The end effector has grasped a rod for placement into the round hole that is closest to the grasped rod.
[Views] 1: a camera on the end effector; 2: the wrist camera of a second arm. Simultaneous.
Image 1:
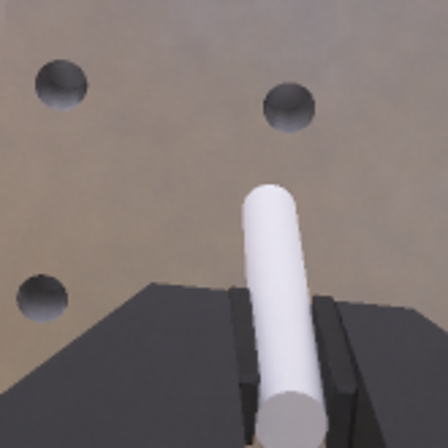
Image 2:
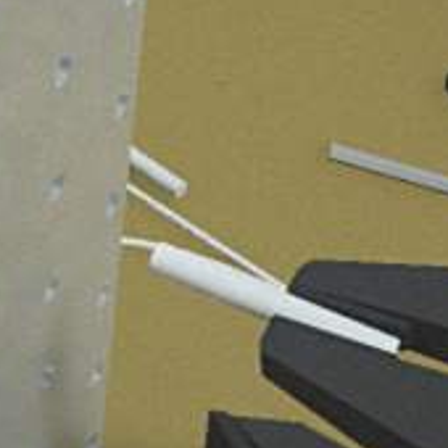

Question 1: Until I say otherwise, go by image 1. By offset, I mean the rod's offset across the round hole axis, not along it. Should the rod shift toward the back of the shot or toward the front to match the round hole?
Toward the front

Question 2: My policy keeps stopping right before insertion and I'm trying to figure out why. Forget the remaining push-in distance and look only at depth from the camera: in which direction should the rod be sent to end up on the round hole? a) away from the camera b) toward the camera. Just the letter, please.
b

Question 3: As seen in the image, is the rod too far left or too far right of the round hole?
Too far left
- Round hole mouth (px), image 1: (289, 107)
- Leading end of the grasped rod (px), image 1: (269, 210)
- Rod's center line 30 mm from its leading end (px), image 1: (284, 363)
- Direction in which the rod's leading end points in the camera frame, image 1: [0.01, -0.16, 0.99]
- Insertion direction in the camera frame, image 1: [0.01, -0.16, 0.99]
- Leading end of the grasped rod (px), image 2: (155, 257)
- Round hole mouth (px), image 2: (57, 185)
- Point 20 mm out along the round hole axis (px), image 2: (165, 229)
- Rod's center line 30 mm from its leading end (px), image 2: (336, 332)
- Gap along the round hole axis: 19.8 mm
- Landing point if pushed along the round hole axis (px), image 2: (49, 212)
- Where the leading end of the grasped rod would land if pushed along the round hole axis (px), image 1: (261, 139)

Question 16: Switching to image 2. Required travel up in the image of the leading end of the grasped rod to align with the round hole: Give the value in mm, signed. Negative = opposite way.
4.7

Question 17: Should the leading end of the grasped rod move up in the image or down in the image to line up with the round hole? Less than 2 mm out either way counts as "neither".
Up
